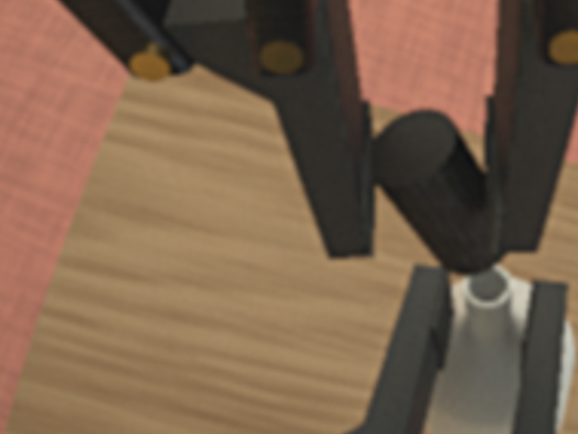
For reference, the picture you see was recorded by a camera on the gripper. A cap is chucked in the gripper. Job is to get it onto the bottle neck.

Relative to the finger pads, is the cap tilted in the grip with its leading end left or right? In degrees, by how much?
Right, 23°
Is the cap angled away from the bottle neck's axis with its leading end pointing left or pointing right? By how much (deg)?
Right, 19°
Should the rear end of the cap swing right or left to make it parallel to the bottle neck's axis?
Right
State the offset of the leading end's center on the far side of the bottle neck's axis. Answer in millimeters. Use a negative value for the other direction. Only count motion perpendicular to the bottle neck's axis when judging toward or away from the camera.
0
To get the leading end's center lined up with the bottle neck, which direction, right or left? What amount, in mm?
Right, 2 mm
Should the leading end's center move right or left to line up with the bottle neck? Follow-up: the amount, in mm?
Right, 2 mm
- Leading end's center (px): (474, 239)
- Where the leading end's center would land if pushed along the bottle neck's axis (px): (478, 286)
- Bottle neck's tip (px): (487, 284)
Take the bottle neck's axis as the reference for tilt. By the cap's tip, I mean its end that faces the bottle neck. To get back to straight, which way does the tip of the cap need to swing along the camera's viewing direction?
Away from the camera
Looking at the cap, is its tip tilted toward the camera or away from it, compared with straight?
toward
